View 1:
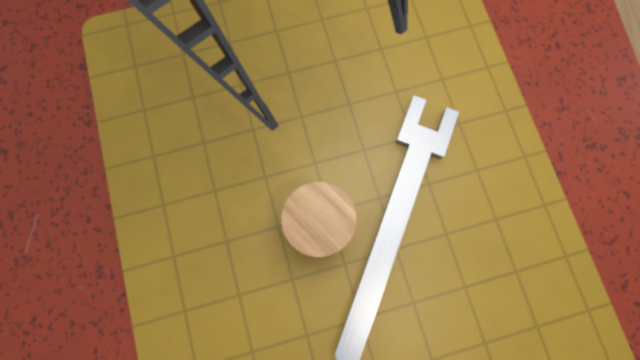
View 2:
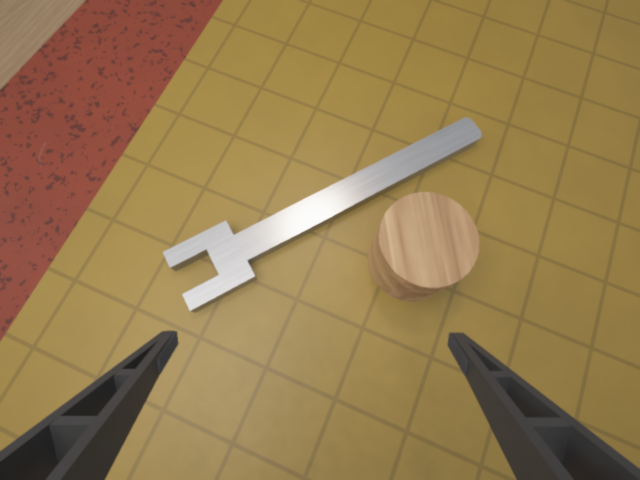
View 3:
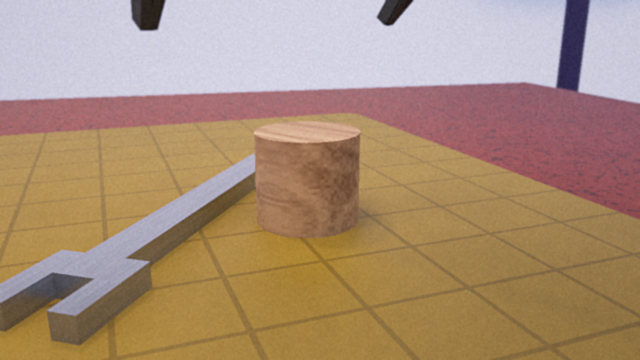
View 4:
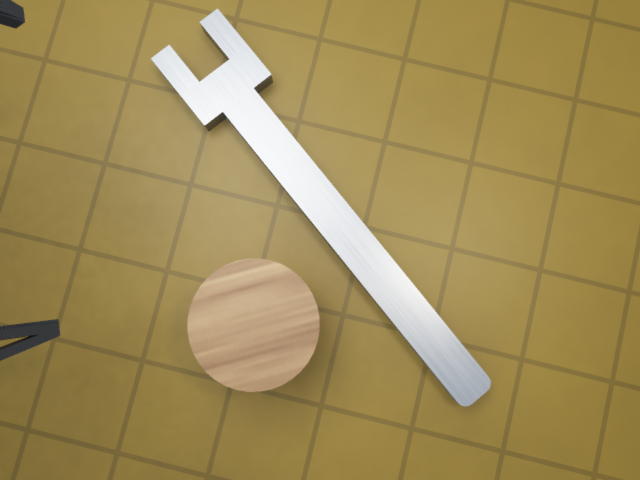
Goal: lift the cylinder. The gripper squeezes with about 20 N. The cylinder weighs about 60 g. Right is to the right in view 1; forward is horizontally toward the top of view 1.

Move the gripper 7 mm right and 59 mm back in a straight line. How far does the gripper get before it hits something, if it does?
All the way
